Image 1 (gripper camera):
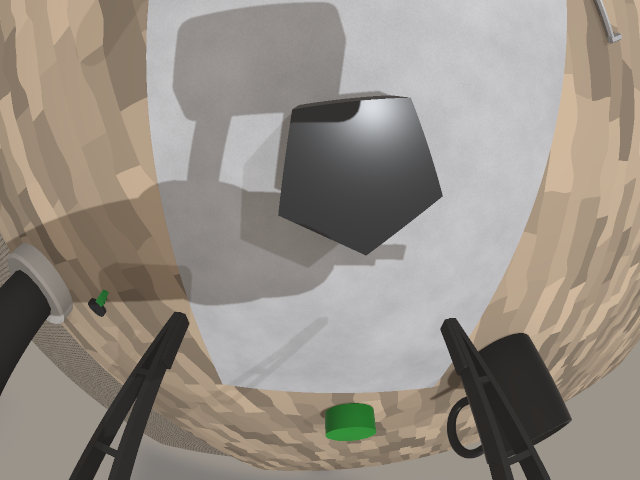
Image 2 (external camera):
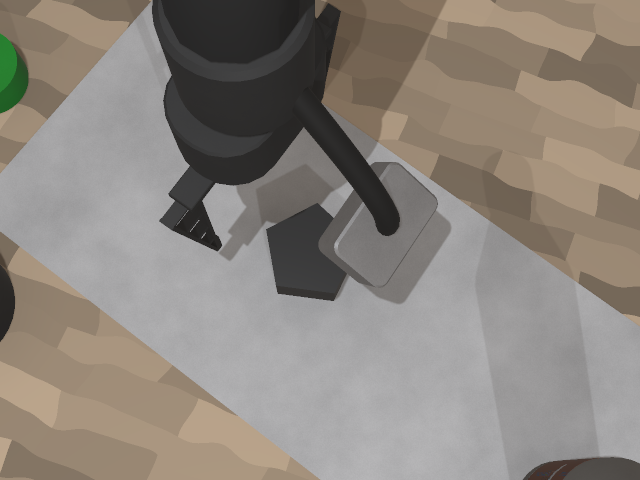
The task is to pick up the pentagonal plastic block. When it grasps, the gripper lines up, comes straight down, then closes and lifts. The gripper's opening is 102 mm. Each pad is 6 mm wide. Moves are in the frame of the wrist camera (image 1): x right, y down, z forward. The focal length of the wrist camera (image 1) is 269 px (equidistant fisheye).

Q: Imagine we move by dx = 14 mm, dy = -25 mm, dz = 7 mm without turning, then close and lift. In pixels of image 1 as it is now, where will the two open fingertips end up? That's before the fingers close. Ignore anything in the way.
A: [222, 254] and [465, 259]

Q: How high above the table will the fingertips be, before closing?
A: 36 mm

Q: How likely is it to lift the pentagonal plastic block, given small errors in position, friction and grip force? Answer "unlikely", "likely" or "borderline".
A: unlikely

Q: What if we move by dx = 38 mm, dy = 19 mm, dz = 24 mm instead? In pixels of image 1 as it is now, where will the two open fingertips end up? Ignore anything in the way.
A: [287, 345] and [480, 336]

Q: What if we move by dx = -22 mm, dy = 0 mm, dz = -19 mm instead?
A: [117, 324] and [405, 346]

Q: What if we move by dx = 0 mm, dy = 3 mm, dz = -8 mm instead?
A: [179, 332] and [449, 337]

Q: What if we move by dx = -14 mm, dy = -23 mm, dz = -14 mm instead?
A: [134, 263] and [425, 273]
